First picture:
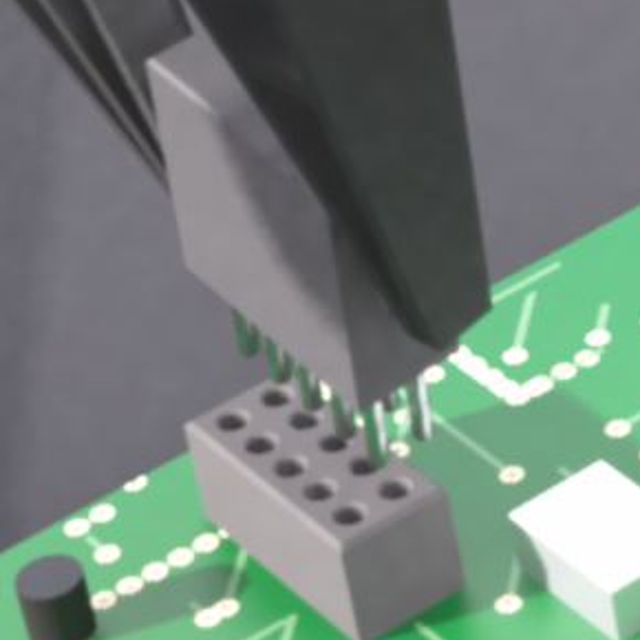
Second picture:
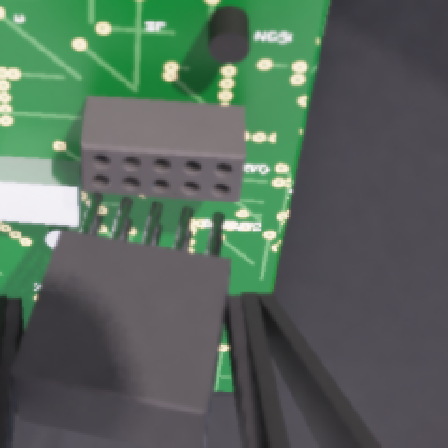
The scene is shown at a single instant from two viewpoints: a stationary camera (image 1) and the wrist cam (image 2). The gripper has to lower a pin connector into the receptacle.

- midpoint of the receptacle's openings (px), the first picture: (312, 453)
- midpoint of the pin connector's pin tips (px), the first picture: (335, 390)
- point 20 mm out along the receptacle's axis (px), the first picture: (257, 202)
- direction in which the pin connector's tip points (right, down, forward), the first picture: [0.04, 0.76, 0.65]
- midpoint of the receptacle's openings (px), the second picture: (161, 176)
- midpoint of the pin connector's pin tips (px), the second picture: (157, 216)
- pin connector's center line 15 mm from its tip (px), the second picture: (129, 326)
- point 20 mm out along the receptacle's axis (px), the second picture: (152, 329)
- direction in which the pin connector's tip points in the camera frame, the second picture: [0.23, -0.58, 0.78]
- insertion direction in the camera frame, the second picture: [0.08, -0.63, 0.78]
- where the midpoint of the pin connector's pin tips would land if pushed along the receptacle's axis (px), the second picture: (158, 190)
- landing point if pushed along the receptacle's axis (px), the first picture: (345, 437)

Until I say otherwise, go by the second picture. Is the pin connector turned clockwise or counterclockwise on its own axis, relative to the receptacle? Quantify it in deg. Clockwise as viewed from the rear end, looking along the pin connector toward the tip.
2 deg counterclockwise

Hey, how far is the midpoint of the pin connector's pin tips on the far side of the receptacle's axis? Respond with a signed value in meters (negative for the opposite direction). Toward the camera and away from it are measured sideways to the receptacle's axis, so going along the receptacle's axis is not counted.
+0.002

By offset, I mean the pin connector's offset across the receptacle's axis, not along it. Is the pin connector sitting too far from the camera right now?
Yes

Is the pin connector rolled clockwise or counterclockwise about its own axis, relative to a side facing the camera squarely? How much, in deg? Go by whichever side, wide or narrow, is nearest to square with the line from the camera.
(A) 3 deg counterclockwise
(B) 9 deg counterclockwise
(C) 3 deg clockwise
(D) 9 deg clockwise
B

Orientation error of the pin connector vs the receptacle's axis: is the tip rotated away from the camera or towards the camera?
away

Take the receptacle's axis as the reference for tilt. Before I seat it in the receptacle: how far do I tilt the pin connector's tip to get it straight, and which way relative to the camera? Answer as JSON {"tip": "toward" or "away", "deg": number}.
{"tip": "toward", "deg": 2}

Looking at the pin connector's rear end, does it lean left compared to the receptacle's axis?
yes

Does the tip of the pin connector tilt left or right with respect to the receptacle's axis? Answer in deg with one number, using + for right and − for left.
+8
